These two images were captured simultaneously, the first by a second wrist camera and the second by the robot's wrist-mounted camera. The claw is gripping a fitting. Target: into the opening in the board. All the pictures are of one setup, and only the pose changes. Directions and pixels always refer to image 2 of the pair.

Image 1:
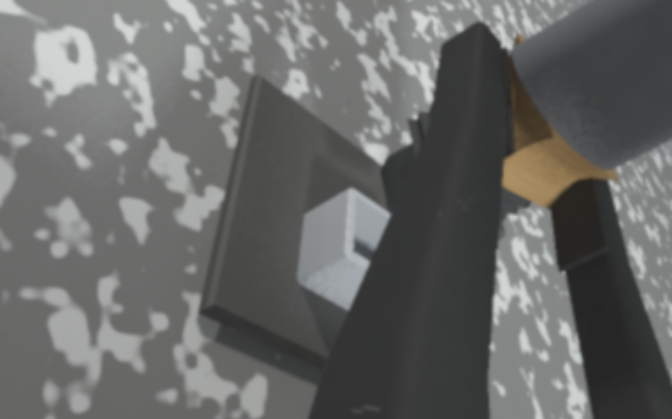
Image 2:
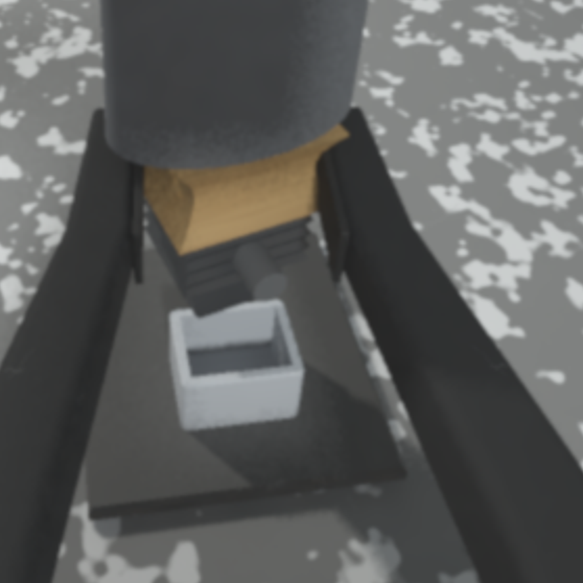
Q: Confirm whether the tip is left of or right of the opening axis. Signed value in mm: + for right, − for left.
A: -3
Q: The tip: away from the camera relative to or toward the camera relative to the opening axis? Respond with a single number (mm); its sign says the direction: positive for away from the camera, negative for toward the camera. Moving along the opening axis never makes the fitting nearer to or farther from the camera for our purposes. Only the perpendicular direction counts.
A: 6
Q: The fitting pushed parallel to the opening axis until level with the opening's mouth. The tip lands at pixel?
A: (220, 311)
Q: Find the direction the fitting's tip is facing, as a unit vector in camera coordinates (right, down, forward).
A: [-0.01, 0.81, 0.59]

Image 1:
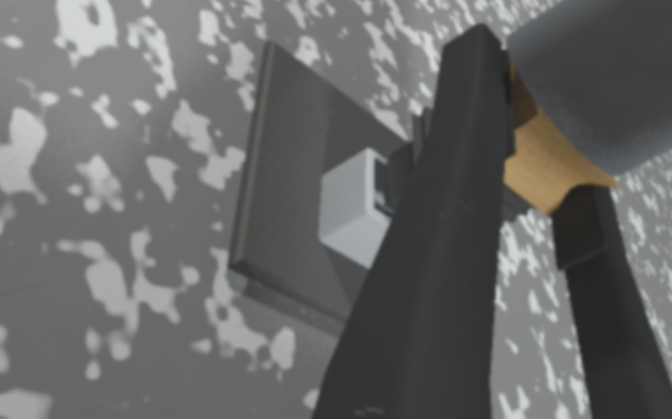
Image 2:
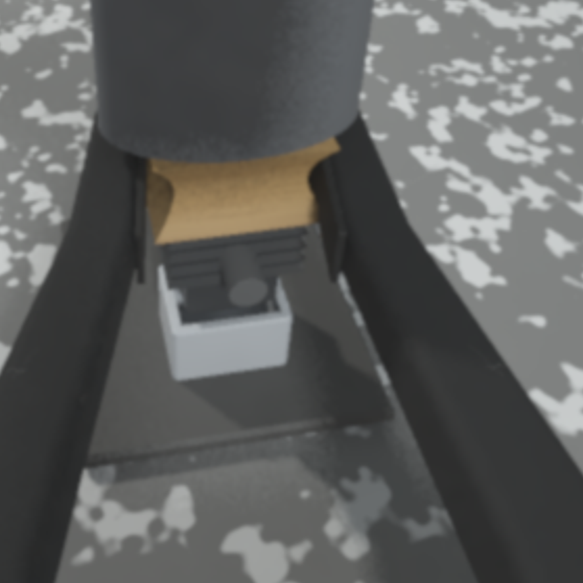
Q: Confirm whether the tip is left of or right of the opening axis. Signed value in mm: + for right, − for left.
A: 0
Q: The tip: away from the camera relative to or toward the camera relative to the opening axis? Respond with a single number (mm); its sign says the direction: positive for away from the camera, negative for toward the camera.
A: 0
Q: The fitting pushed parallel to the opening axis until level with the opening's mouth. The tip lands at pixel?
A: (223, 291)
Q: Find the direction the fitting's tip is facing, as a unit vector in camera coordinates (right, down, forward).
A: [0.01, 0.81, 0.59]

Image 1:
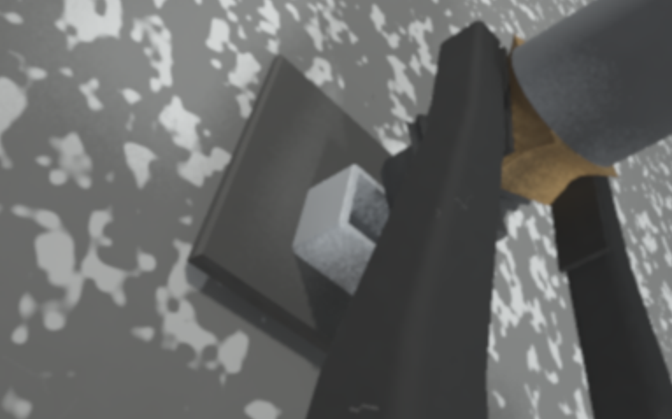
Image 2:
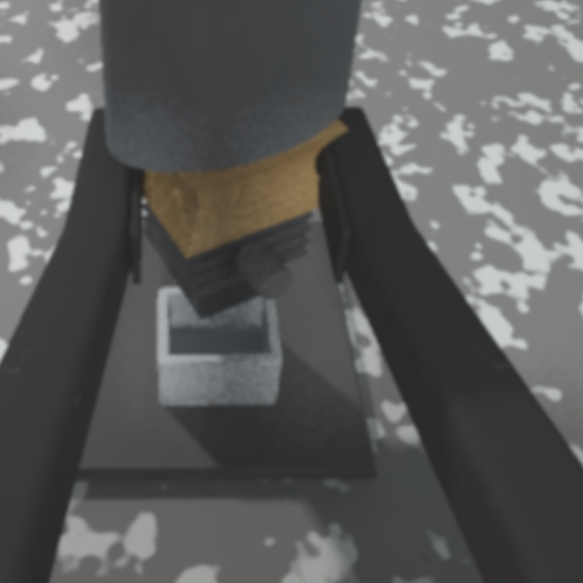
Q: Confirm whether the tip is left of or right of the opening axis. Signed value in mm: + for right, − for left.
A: 0
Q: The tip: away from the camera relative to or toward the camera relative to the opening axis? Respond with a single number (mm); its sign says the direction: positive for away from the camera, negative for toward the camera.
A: 4
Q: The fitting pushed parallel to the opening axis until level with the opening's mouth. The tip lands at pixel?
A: (221, 303)
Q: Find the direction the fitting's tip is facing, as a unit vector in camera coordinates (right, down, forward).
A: [0.00, 0.80, 0.60]

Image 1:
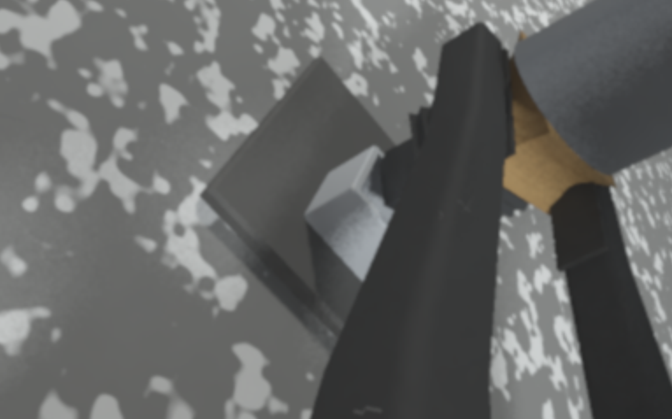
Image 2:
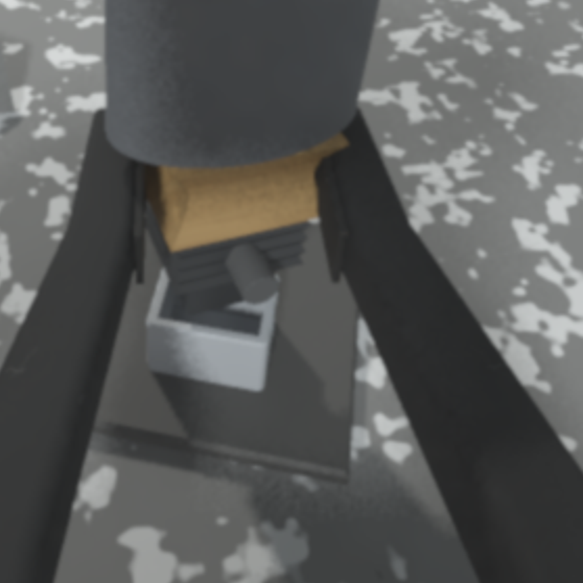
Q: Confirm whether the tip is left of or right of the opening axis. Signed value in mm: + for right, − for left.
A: 0
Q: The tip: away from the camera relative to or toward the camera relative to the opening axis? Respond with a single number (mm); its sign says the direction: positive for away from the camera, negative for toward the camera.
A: 2
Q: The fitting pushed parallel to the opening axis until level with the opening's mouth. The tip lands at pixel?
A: (216, 288)
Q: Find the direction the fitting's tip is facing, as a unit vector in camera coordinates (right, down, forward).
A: [-0.04, 0.79, 0.61]
